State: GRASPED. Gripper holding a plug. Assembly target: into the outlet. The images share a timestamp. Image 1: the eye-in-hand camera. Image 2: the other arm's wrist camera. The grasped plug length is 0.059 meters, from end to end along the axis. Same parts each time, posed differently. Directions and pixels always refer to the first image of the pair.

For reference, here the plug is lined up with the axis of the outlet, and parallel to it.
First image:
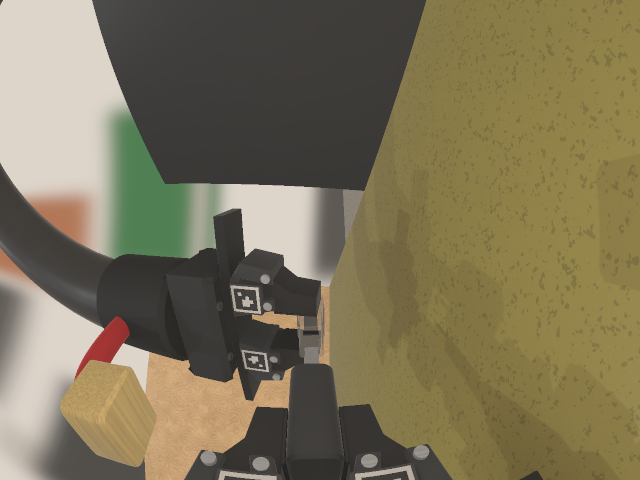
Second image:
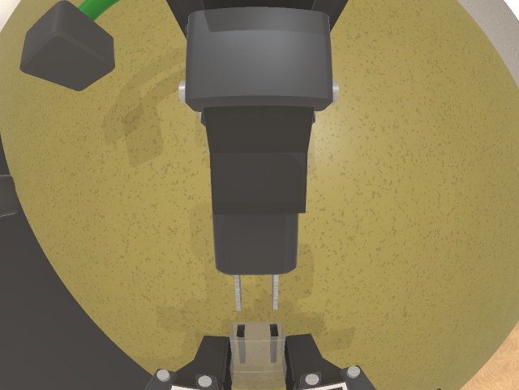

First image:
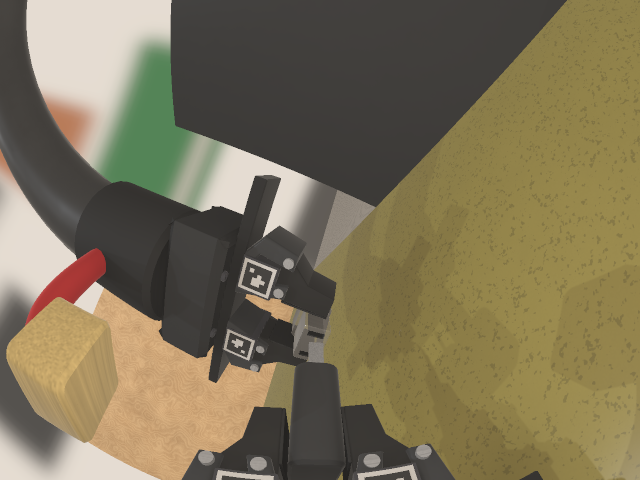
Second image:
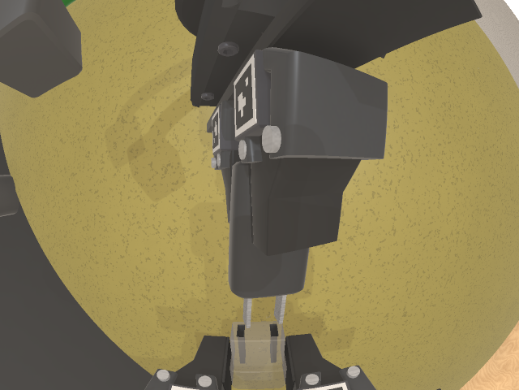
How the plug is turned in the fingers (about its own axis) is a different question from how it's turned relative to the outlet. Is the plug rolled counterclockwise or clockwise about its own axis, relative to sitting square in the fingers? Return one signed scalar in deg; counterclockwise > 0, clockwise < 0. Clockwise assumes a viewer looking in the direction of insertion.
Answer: -6

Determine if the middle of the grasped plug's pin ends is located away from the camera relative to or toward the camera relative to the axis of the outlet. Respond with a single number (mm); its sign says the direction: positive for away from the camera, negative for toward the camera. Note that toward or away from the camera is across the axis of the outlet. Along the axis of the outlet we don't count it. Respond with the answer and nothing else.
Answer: +3

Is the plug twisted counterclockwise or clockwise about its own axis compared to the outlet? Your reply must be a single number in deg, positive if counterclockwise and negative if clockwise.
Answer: +14
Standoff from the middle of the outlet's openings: 3 mm
